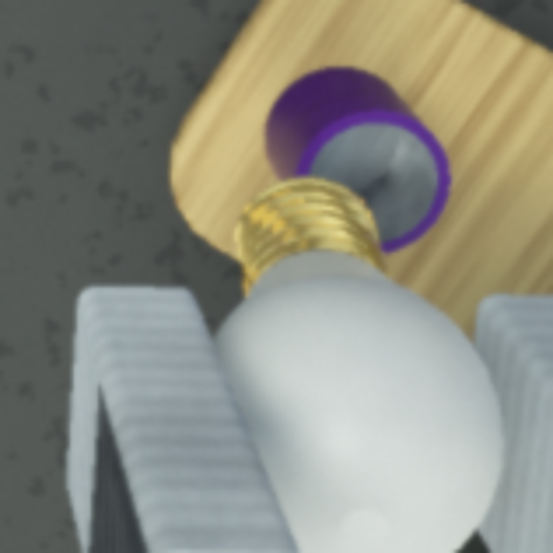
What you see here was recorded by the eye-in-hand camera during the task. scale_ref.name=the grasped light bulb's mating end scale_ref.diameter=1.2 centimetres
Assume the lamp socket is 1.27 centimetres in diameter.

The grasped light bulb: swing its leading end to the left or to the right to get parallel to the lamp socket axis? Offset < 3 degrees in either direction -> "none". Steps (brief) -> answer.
Leading end at (305, 233)
30 mm back along its center line: (352, 465)
If it were straight, that would be at (415, 418)
The difference has a component of 56.6 px to the left
At about 14.31 px/mm, that's 56.6 / 14.31 = 4.0 mm
Its tail end leans asin(4.0 / 30) = 8° that way, so its leading end points to the right
Answer: left
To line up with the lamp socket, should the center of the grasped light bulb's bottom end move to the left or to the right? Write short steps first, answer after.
Leading end at (305, 233), lamp socket at (372, 184)
Gap along the axis ≈ 18.4 mm
Pushed straight in, it lands at (257, 151)
Its miss has a component of 116.7 px to the left
Scale that way ≈ 10.28 px/mm
Offset = 116.7 / 10.28 = 11.4 mm
Answer: right
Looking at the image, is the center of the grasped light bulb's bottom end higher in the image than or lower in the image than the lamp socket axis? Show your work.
Leading end at (305, 233), lamp socket at (372, 184)
Gap along the axis ≈ 18.4 mm
Pushed straight in, it lands at (257, 151)
Its miss has a component of 31.9 px toward the top of the picture
Scale that way ≈ 9.61 px/mm
Offset = 31.9 / 9.61 = 3.3 mm
Answer: higher
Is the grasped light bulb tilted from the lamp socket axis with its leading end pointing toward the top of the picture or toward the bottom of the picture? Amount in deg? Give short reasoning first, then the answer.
Leading end at (305, 233)
30 mm back along its center line: (352, 465)
If it were straight, that would be at (415, 418)
The difference has a component of 51.8 px toward the bottom of the picture
At about 12.87 px/mm, that's 51.8 / 12.87 = 4.0 mm
Its tail end leans asin(4.0 / 30) = 8° that way, so its leading end points toward the top of the picture
Answer: 8 degrees up
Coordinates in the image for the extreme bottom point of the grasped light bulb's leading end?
(300, 289)
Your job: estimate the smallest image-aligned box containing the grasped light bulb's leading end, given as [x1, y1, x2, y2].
[238, 175, 374, 289]
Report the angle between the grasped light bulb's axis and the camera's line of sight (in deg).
33
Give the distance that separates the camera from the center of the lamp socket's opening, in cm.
17.7 cm
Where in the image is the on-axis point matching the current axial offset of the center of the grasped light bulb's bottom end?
(433, 269)
